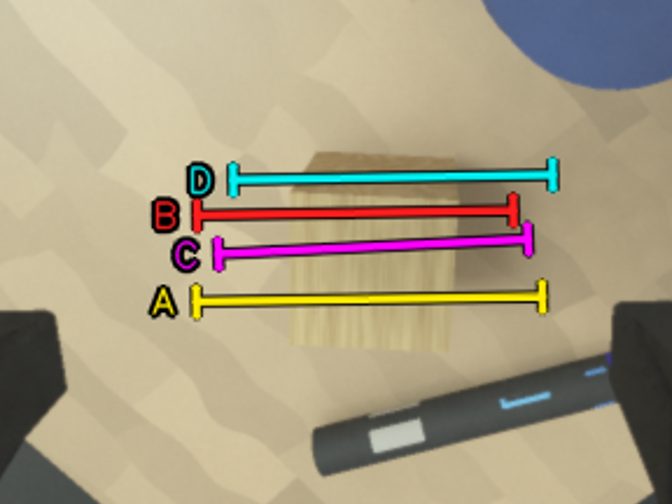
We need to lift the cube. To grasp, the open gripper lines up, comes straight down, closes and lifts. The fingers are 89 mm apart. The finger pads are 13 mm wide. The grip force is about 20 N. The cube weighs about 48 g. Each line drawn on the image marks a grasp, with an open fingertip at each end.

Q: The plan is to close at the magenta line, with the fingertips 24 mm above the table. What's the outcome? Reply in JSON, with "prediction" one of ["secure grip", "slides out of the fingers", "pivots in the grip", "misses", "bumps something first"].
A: {"prediction": "secure grip"}
